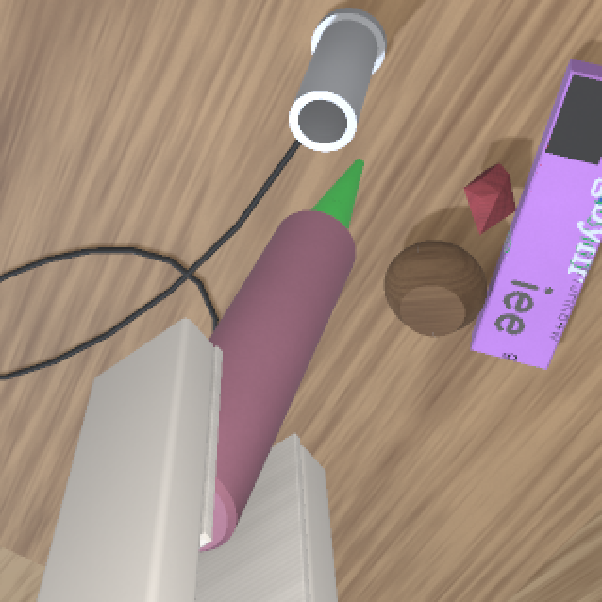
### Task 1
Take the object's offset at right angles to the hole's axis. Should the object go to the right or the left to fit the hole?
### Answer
It should go to the left.

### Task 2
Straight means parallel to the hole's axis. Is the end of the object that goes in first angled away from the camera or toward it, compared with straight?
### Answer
away

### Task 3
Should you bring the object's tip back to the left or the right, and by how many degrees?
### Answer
The left, 6.1°

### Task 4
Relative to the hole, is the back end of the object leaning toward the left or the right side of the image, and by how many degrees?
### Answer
Toward the left side, 6.1 degrees

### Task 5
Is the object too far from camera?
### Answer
Yes

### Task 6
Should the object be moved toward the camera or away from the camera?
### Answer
toward the camera

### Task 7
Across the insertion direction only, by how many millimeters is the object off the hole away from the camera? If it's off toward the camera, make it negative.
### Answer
+7 mm
